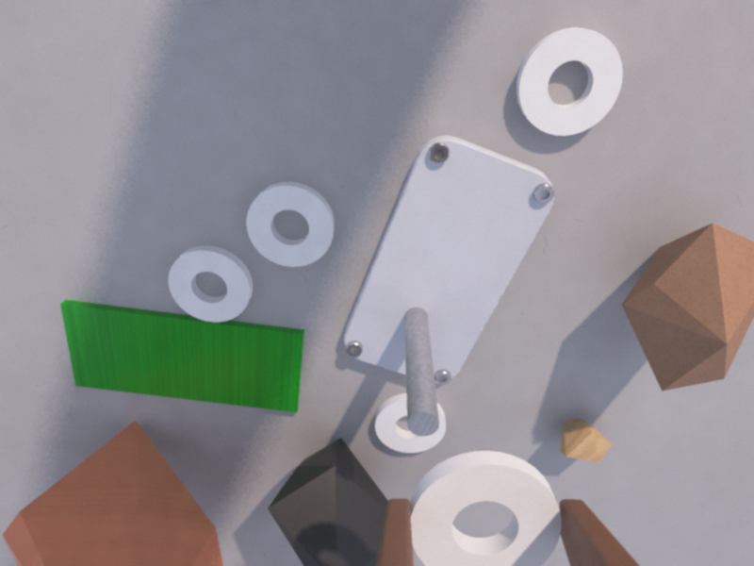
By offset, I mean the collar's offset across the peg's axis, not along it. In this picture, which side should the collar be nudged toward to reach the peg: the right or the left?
It should be nudged toward the left.
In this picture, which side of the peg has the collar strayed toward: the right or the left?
It has strayed toward the right.
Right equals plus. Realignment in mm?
-11.4 mm
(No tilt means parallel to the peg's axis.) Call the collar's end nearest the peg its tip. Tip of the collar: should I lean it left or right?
Right.
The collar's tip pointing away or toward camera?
away
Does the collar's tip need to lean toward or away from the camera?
It needs to lean toward the camera.
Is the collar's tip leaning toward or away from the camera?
It's leaning away from the camera.
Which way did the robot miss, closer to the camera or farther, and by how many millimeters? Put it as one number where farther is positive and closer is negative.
-9.1 mm
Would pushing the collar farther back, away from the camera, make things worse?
No
